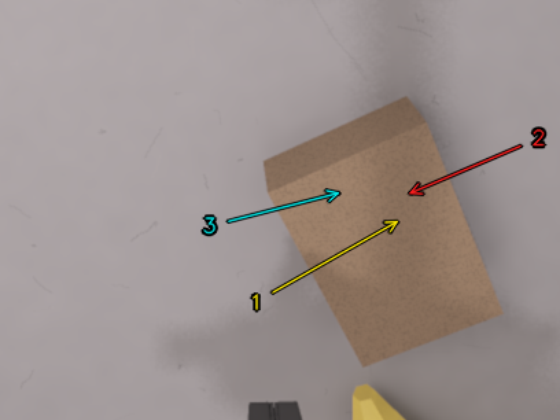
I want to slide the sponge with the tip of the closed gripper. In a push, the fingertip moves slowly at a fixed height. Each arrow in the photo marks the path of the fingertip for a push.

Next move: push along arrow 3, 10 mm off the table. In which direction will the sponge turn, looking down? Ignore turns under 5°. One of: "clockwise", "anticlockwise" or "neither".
clockwise
